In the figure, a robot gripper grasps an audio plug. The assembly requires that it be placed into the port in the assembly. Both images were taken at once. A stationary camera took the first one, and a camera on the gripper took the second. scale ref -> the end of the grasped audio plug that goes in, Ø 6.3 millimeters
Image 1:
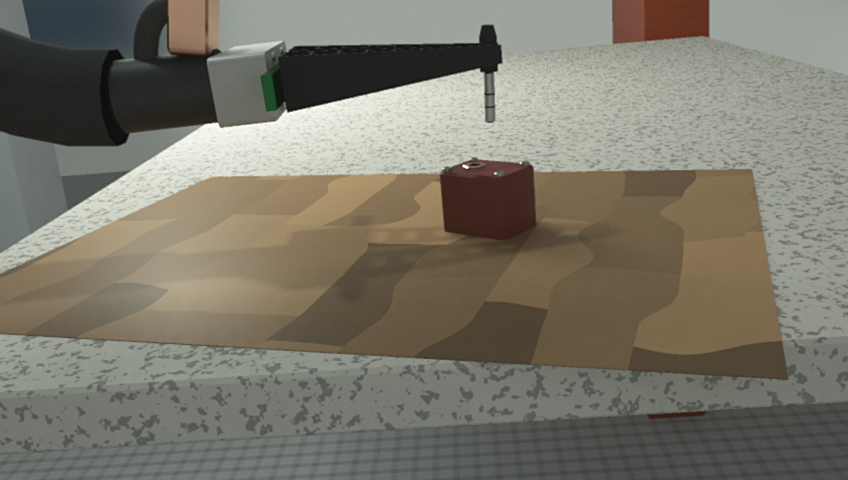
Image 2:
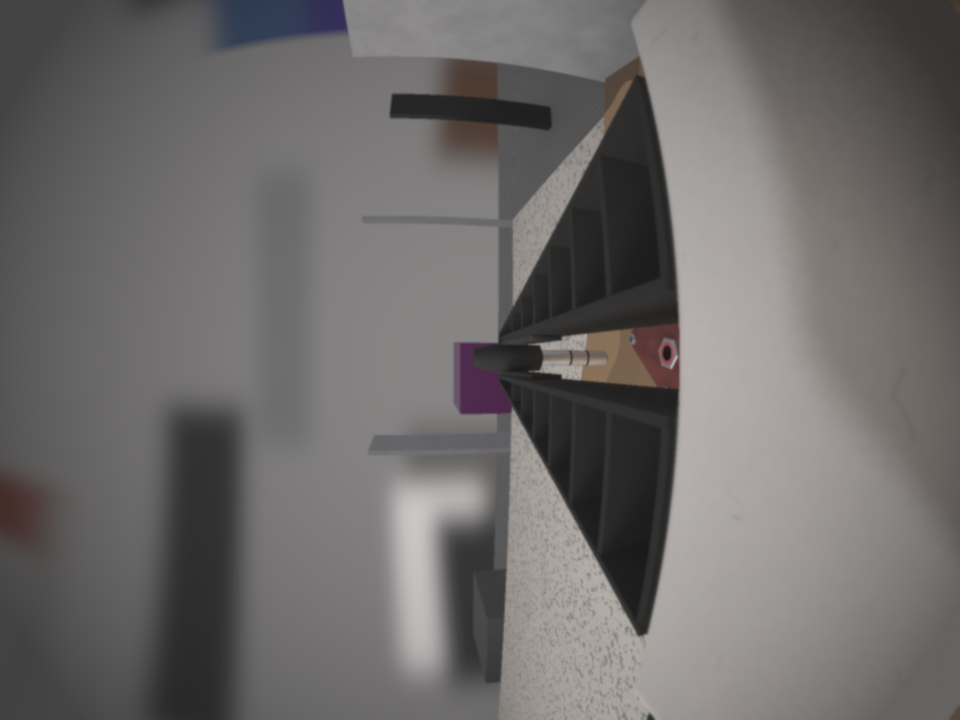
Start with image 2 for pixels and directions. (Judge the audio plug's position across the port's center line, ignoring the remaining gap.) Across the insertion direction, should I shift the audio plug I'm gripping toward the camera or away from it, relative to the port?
I should shift it toward the camera.

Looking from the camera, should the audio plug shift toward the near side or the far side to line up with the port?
Near side

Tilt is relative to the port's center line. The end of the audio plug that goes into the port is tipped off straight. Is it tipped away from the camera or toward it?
toward

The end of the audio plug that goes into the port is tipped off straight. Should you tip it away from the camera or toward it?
away
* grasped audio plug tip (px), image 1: (490, 122)
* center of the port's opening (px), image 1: (474, 164)
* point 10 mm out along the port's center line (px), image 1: (473, 148)
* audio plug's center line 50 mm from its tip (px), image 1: (487, 36)
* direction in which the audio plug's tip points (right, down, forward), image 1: [0.05, 0.95, 0.30]
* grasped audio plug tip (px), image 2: (605, 357)
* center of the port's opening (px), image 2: (667, 353)
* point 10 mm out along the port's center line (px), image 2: (648, 352)
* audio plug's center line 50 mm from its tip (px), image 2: (490, 358)
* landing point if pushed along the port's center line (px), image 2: (652, 357)
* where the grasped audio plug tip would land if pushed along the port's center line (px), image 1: (493, 162)

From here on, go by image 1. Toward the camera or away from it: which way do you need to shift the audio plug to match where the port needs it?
Toward

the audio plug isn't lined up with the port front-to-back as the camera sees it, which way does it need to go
forward, toward the camera
